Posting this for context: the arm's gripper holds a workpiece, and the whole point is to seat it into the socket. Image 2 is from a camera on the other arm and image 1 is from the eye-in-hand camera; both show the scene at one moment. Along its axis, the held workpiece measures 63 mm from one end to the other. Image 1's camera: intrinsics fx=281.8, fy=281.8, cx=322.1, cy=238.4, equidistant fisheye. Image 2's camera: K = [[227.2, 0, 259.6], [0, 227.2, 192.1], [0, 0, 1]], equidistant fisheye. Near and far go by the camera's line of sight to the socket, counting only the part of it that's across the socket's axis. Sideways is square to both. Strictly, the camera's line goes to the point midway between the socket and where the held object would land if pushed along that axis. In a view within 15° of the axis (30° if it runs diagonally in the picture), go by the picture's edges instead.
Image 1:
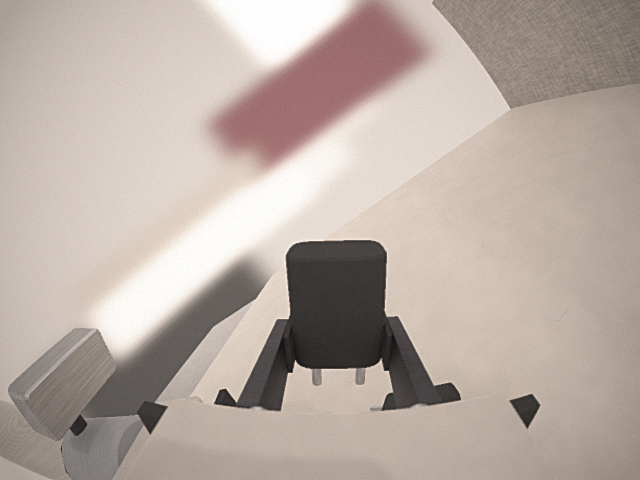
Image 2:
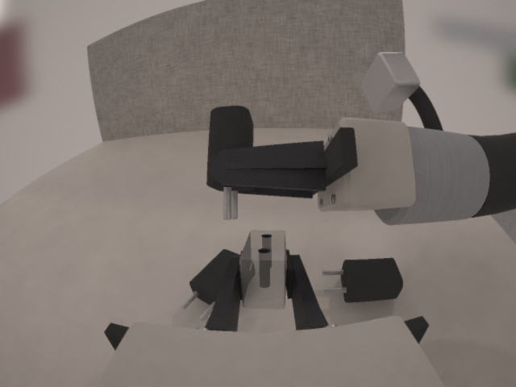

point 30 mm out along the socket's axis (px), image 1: [255, 385]
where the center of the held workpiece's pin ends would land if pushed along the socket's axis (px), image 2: [231, 226]
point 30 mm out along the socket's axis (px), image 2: [264, 179]
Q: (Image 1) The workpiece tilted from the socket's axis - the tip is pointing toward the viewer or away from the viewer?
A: away
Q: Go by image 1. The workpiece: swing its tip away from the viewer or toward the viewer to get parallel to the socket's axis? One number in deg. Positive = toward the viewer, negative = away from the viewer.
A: 5.9
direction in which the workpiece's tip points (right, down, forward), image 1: [0.04, 0.97, 0.24]
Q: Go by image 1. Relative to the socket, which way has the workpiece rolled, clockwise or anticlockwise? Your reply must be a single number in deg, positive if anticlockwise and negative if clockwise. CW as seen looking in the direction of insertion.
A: -0.1
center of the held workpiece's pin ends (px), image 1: [338, 383]
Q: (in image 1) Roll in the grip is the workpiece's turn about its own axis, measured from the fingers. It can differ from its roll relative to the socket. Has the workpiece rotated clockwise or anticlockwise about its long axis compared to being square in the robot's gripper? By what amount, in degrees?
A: clockwise, 0.1 deg
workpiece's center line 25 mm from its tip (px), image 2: [231, 176]
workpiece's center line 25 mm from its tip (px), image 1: [337, 338]
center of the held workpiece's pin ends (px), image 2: [231, 219]
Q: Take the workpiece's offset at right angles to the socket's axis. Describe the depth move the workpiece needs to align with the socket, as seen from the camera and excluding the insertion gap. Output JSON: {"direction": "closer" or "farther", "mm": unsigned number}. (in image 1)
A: {"direction": "closer", "mm": 11}
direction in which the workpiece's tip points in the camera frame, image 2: [0.00, 0.99, -0.10]
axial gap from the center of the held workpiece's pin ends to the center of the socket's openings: 5 mm
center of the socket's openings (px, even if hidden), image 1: [286, 433]
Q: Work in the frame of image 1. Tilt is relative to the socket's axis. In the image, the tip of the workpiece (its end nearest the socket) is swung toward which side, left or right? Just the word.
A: left
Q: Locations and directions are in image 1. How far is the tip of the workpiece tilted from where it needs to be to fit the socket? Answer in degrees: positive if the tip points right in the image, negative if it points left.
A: -14.0°
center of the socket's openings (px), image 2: [265, 242]
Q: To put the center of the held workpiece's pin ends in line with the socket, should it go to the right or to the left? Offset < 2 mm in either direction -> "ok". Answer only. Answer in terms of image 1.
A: left
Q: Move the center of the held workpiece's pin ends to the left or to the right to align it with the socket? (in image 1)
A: left
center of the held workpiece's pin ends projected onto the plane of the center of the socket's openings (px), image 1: [341, 390]
